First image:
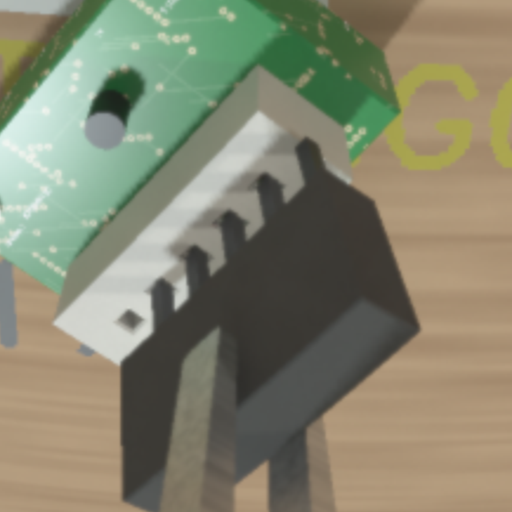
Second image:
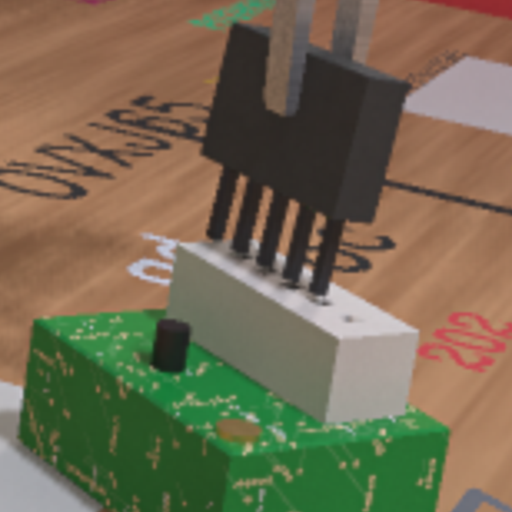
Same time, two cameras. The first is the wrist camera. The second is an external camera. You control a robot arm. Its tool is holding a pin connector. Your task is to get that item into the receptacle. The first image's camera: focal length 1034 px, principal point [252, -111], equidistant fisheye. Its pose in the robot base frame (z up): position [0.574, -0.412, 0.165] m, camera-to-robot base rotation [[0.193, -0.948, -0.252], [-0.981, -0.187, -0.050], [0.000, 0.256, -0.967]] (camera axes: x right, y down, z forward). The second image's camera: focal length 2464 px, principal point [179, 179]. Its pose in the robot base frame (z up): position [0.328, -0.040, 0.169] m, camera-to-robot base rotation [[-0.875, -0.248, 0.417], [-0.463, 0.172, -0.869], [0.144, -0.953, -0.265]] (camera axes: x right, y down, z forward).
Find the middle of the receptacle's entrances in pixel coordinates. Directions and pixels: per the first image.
[195, 258]

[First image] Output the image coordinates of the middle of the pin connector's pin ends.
[231, 221]

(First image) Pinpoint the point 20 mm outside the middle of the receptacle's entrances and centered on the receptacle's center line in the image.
[188, 345]

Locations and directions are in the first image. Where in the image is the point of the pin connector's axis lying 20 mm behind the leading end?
[246, 314]

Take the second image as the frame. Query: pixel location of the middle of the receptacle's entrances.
[294, 285]

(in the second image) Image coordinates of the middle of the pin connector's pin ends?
[264, 265]

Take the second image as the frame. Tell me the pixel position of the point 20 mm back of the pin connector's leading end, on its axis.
[291, 157]

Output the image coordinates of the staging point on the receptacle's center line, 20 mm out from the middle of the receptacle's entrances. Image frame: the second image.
[312, 176]

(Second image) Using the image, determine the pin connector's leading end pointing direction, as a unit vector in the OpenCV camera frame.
[-0.23, 0.96, 0.18]

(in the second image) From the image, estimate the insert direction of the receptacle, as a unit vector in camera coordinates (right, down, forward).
[-0.14, 0.95, 0.27]

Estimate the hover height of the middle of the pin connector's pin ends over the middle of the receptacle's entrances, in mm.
0.7

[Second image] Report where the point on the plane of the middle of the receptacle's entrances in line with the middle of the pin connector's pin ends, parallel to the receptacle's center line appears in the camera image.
[263, 269]

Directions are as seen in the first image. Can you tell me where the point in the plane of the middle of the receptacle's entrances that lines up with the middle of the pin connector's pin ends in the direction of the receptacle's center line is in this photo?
[231, 218]

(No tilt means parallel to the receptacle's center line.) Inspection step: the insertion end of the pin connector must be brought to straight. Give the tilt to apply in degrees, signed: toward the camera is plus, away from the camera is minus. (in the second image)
-5.4°

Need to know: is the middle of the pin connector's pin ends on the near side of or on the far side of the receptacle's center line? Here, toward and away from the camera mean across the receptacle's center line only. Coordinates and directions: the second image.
Far side

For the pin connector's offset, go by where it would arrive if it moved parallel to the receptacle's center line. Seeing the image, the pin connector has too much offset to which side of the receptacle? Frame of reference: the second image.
The left

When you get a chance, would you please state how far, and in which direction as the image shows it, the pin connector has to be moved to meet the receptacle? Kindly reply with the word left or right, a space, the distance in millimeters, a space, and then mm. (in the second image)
right 5.8 mm

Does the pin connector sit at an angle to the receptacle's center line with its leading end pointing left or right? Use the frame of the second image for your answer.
Left
